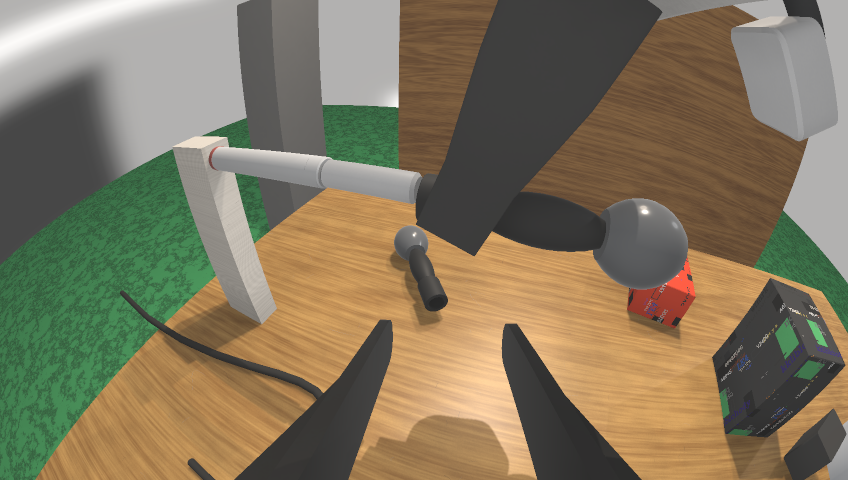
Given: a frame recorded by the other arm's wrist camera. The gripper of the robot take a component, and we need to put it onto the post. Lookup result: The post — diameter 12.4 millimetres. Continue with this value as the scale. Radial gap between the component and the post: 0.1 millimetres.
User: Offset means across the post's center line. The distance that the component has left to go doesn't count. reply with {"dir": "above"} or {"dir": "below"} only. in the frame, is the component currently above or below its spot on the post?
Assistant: {"dir": "below"}
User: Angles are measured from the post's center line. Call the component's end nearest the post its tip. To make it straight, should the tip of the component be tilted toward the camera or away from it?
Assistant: The tip should be tilted 3° away from the camera.
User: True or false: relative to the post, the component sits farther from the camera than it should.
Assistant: False
